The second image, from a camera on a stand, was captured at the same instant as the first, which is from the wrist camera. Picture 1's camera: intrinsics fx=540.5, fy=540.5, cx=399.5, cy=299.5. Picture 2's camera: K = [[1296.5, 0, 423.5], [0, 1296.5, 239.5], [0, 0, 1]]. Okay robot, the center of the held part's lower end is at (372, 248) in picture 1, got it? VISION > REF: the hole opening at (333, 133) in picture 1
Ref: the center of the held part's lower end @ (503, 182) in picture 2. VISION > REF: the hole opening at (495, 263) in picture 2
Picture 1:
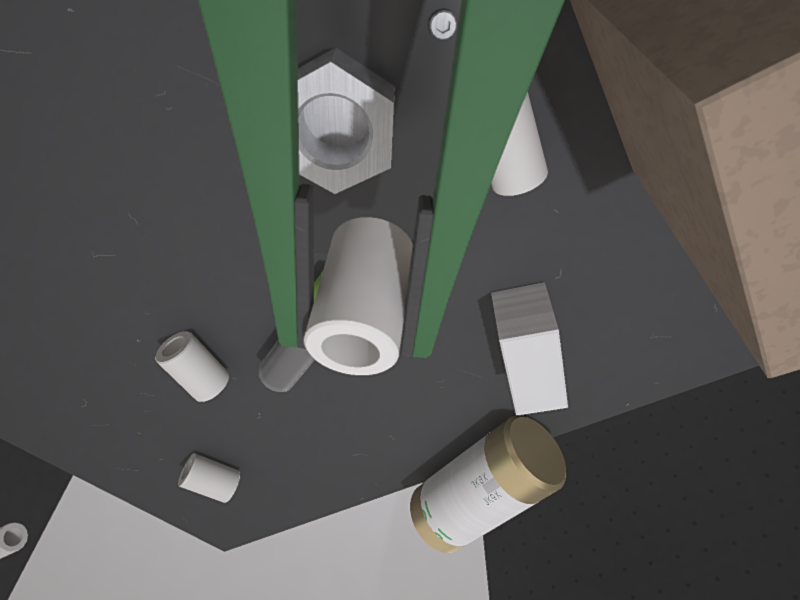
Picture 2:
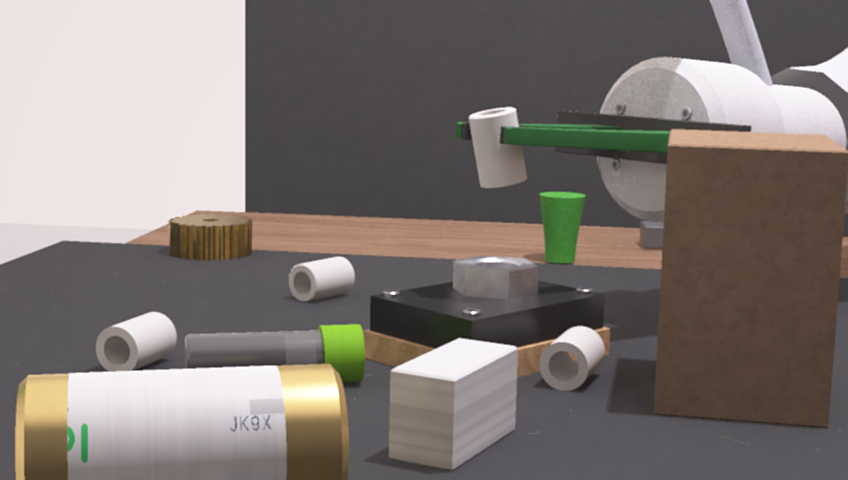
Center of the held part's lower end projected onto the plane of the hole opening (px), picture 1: (379, 172)
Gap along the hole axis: 0.0331 m

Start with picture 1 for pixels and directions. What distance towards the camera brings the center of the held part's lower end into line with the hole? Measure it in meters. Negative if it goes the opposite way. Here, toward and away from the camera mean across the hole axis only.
+0.0079

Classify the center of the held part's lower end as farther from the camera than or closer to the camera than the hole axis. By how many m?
0.0079 m farther

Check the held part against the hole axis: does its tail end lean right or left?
Left

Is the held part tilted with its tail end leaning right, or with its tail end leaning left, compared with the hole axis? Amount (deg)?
4° left
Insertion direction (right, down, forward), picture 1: [0.02, -0.66, 0.75]
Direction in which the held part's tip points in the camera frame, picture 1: [0.12, -0.78, 0.62]
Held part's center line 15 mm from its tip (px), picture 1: (360, 303)

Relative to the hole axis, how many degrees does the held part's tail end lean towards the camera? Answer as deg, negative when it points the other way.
-11

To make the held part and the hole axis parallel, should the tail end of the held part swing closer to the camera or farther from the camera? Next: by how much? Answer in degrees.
11° closer
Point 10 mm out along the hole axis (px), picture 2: (496, 237)
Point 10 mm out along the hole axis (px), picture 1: (328, 151)

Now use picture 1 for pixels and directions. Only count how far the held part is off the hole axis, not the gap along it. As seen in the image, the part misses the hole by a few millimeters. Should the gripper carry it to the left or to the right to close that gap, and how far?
To the left, 13.1 mm

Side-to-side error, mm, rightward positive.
13.1 mm
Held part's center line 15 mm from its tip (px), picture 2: (497, 142)
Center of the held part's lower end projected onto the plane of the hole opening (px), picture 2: (500, 270)
